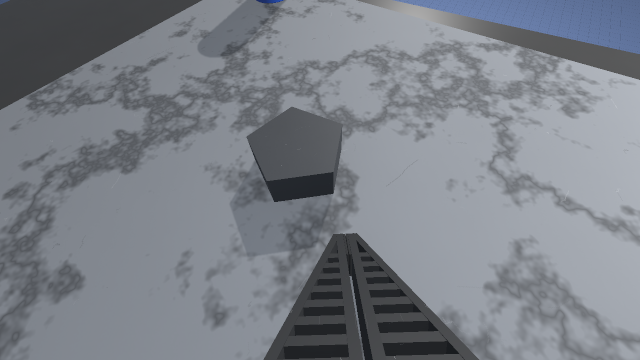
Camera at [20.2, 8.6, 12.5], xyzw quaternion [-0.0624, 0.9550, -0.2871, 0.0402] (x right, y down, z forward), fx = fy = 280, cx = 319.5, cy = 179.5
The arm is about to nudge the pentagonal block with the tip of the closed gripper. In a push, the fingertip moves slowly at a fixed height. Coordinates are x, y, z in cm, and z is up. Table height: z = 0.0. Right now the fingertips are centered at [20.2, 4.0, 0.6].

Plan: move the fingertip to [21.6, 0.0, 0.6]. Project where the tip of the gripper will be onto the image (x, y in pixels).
[326, 167]

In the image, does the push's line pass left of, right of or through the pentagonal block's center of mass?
Right of it

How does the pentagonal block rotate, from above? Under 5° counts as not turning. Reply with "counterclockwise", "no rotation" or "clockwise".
counterclockwise

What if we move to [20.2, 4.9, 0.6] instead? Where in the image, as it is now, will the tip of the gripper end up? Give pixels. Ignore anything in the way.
[343, 262]
